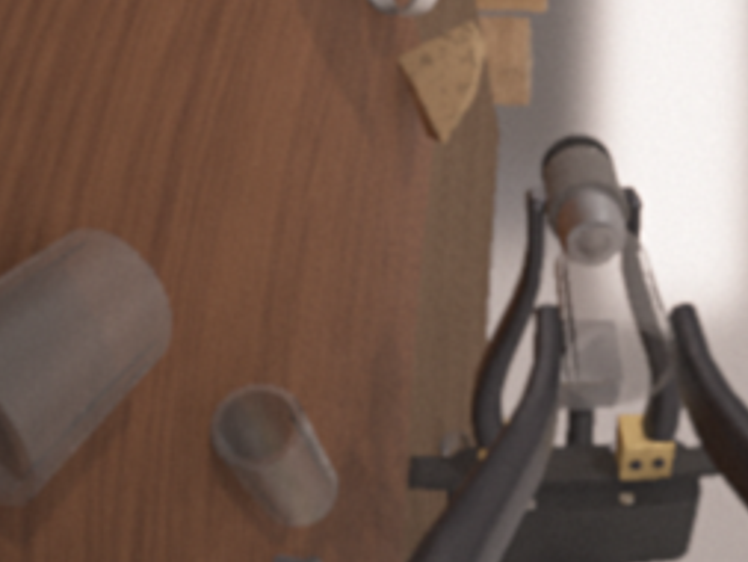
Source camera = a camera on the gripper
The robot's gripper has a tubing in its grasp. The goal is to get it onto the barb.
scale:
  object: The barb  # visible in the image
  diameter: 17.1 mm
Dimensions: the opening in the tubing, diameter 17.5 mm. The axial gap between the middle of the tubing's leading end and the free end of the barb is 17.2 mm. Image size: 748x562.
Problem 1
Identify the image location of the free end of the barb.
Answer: [594, 244]
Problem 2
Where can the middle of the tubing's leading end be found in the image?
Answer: [602, 267]
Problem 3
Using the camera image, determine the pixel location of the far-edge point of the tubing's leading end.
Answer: [610, 303]
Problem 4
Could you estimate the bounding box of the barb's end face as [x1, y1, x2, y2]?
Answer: [567, 221, 620, 266]
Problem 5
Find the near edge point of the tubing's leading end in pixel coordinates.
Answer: [593, 227]
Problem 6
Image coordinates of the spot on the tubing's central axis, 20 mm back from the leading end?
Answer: [613, 322]
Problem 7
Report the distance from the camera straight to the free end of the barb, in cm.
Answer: 17.3 cm
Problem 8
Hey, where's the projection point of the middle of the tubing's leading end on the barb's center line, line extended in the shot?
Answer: [602, 283]
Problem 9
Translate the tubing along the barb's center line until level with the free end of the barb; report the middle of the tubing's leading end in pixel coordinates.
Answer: [593, 228]
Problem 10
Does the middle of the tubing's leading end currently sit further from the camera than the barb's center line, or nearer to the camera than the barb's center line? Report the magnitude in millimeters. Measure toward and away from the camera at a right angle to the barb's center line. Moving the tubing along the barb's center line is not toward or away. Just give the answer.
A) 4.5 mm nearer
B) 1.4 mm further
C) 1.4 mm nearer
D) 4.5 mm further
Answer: A
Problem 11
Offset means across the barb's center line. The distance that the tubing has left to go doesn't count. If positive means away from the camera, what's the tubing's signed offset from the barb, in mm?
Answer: -4.5 mm
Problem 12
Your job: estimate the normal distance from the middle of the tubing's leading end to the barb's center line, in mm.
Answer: 4.5
